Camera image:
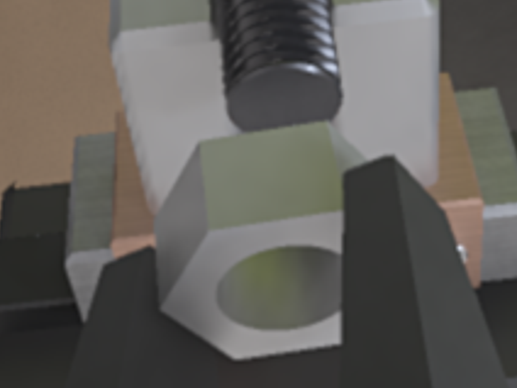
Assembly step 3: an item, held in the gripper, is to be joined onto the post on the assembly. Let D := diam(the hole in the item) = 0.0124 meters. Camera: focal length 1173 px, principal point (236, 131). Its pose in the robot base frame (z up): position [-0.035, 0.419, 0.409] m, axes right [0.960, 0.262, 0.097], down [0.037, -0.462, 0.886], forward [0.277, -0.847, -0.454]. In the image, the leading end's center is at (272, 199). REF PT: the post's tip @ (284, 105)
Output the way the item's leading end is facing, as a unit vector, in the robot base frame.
[0.06, -0.27, -0.96]

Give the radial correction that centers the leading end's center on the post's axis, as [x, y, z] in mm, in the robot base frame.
[2.0, 0.6, 0.1]

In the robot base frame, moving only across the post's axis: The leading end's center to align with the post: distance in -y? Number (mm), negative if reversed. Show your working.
Move right ≈ 2.1 mm, along [0.94, 0.34, 0.02]
Move away from the camera ≈ 0.2 mm, along [0.33, -0.92, 0.22]
y: 2.1 × 0.34 + 0.2 × -0.92 = 0.5 mm
Answer: -0.5

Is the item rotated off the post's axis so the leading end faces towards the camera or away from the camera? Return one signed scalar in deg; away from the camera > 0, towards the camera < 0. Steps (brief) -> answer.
Leading end at (272, 199)
10 mm back along its center line: (287, 287)
If it were straight, that would be at (281, 292)
The difference has a component of 3.6 px towards the camera
At about 6.18 px/mm, that's 3.6 / 6.18 = 0.6 mm
Its back end leans asin(0.6 / 10) = 3° that way, so its leading end points away from the camera
Answer: 3

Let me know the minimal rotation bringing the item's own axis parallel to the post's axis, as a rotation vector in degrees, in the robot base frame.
[4, -1, 1]

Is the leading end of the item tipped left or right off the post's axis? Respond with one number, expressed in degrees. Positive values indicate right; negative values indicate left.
-3

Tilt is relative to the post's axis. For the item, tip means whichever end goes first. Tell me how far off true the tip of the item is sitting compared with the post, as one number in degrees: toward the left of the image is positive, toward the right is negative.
3°

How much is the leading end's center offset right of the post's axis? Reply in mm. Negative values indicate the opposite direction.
-2.1

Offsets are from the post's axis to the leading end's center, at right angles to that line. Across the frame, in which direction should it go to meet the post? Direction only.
right

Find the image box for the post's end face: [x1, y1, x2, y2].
[226, 65, 342, 143]

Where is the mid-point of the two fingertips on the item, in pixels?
(269, 228)

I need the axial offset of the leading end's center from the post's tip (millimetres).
11.2

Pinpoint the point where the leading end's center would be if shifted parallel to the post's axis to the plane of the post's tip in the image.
(263, 107)
